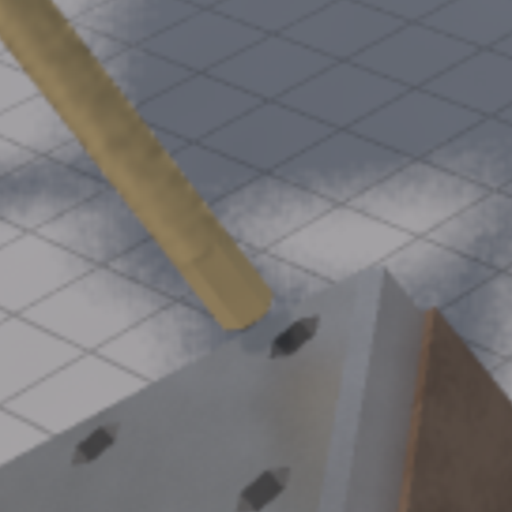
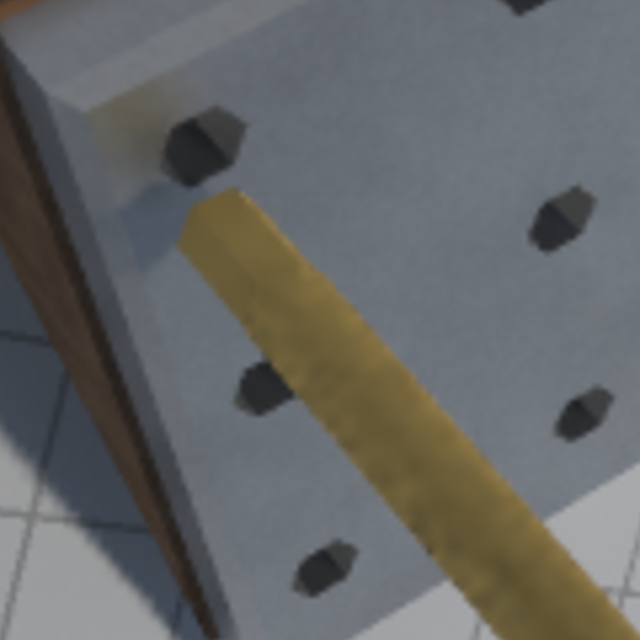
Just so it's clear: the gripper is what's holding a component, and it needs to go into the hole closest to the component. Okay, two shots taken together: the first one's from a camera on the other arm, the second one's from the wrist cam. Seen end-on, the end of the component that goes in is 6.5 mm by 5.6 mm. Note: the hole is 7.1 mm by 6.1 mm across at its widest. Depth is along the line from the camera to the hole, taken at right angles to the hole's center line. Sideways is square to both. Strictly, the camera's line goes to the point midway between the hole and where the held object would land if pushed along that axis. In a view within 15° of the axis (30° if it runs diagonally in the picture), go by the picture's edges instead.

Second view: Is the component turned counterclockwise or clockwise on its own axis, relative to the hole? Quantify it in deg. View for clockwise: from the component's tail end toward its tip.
clockwise, 5 degrees
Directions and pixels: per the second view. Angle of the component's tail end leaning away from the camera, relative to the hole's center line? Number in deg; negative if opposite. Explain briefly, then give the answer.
If it were straight, the component would be seen about 49° from end-on
It's seen about 46° from end-on
Its tail end leans 49 - 46 = 3° closer to the camera, so its tip points farther from the camera
Answer: -3
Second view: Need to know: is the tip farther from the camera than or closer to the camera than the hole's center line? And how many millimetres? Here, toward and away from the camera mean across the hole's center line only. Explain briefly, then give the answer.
The second view: tip at x=216, y=223, hole at x=203, y=147
The first view: tip at x=251, y=314, hole at x=294, y=337
Let g be the gap along the axis, d the offset away from the second view's camera, and s the offset to the right in the second view
s ≈ -2.6 mm
In the second view it looks 4.5 mm out along the axis: 0.74 g + 0.67 d + 0.01 s = 4.5
In the first view it looks -2.0 mm across the axis (right is positive): -0.99 d - 0.17 s = -2.0
Solving: g = 3.9 mm, d = 2.5 mm
Answer: farther, 2.5 mm
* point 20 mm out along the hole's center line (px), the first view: x=177, y=197
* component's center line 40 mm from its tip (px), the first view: x=21, y=13
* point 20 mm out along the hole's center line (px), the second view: x=354, y=327
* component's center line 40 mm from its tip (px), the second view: x=538, y=601
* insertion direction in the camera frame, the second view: [-0.59, -0.64, 0.49]
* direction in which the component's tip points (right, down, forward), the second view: [-0.59, -0.61, 0.53]
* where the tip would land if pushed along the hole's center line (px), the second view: x=188, y=189
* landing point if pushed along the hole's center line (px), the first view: x=273, y=340
